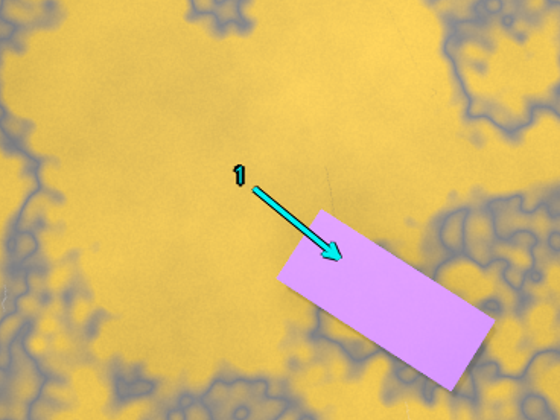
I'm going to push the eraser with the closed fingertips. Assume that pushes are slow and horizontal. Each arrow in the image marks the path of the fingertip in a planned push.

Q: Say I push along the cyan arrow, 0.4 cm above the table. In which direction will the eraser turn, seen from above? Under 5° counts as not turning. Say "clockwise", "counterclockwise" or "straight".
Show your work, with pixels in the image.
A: The push goes from [255, 189] to [337, 257].
In the image, it goes mostly right.
The center of mass is at [385, 298].
The push's line passes through the center of mass.
Pushing right, through the center of mass, slides it with almost no turn.
Answer: straight
